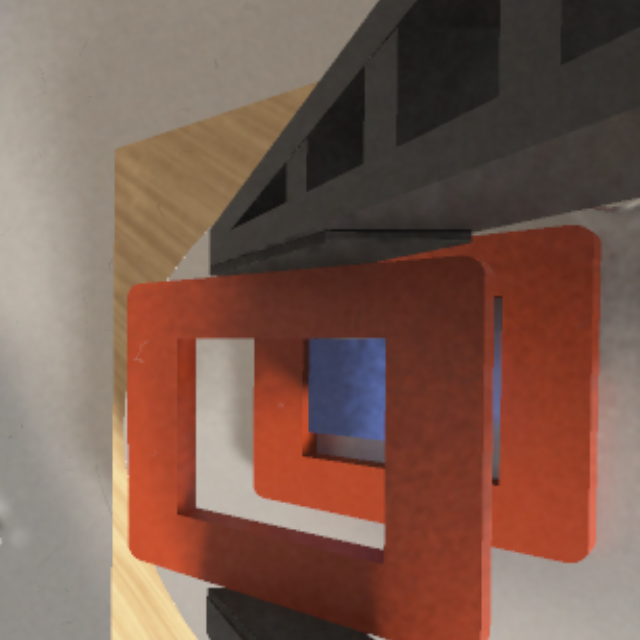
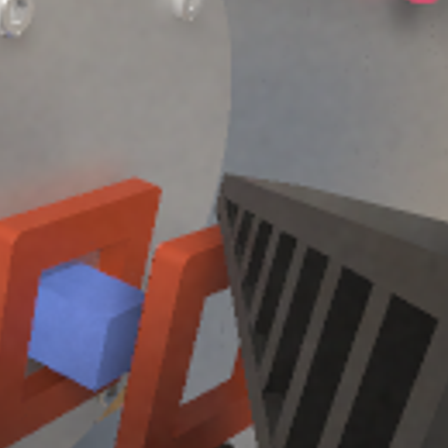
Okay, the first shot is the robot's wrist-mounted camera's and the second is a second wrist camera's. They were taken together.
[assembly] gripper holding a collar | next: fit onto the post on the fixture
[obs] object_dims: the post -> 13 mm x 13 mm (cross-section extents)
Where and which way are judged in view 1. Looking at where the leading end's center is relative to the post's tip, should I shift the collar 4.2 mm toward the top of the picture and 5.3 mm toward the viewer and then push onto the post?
Not yet. Tilt the collar's tail end 4 degrees away from the viewer, pivoting on its leading end. Then make that move, and push it straight on.
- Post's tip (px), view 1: (360,388)
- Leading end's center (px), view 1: (285,433)
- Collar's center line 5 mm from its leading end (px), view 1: (267,437)
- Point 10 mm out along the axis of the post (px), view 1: (326,392)
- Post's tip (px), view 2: (124,343)
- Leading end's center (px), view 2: (206,335)
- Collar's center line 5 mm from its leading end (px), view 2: (232,348)
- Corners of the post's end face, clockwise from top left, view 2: (108,319), (154,296), (139,365), (94,391)
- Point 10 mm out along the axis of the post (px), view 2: (176,369)
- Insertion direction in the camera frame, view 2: [-0.80, -0.41, 0.45]
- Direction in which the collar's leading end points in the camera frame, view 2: [-0.75, -0.42, 0.51]
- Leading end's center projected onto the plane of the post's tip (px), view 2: (145,306)
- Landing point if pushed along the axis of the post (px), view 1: (326,425)
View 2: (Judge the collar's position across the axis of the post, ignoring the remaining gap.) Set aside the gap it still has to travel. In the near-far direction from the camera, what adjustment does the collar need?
Move it nearer the camera.
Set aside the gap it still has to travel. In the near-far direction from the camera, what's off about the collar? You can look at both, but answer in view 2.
It's too far from the camera.
